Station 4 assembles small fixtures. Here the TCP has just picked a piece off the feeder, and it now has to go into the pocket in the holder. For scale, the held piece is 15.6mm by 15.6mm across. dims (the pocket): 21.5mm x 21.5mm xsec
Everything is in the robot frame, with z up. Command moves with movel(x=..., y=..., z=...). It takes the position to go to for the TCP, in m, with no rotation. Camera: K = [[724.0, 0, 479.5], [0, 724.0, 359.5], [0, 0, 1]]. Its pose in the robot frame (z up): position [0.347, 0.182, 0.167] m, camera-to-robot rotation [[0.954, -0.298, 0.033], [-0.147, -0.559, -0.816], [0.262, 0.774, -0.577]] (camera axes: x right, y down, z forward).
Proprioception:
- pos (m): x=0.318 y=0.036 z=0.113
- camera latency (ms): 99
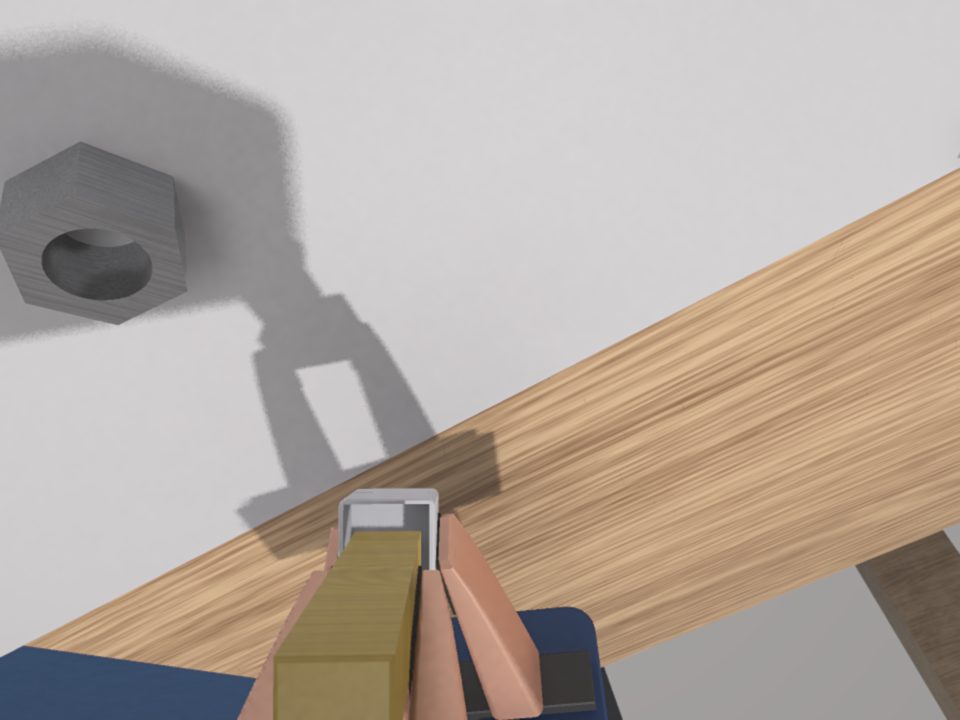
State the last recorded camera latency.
99 ms
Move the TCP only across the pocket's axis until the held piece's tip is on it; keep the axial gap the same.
movel(x=0.317, y=0.037, z=0.111)
